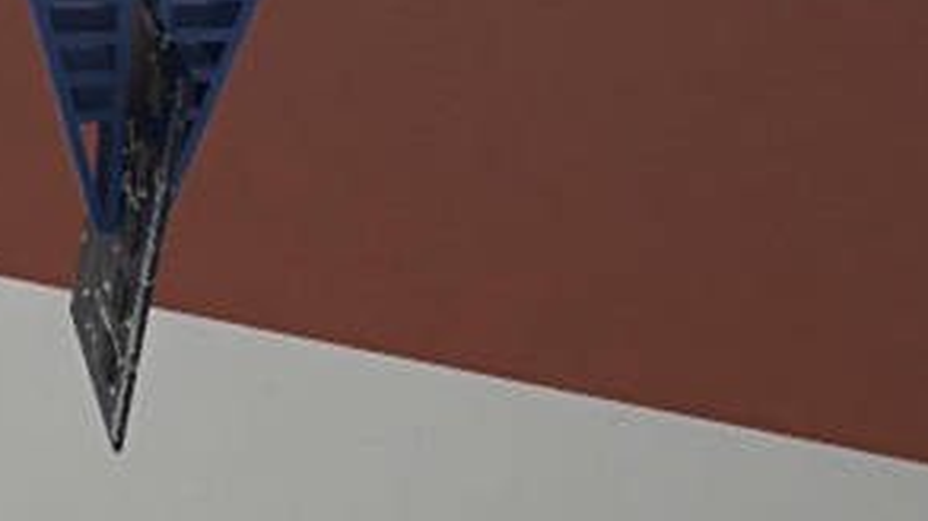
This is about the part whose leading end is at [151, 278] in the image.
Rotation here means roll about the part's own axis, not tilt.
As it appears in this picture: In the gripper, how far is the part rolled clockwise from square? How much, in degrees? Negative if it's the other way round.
5
